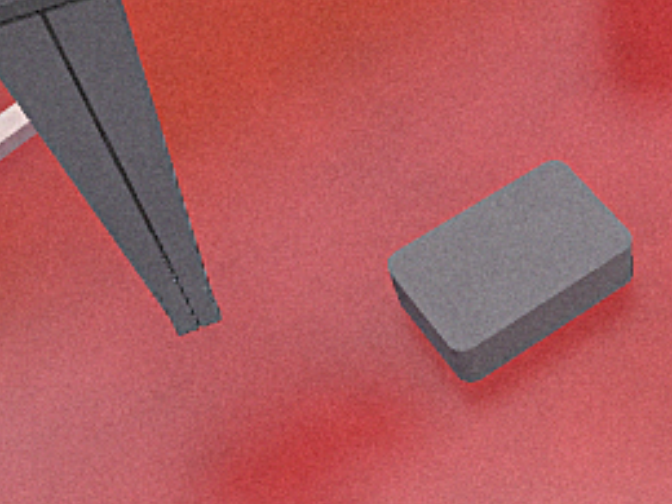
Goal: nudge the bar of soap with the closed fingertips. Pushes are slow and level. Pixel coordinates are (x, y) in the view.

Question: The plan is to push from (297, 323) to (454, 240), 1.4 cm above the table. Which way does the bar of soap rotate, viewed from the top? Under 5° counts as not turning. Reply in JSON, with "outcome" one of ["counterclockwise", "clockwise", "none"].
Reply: {"outcome": "clockwise"}
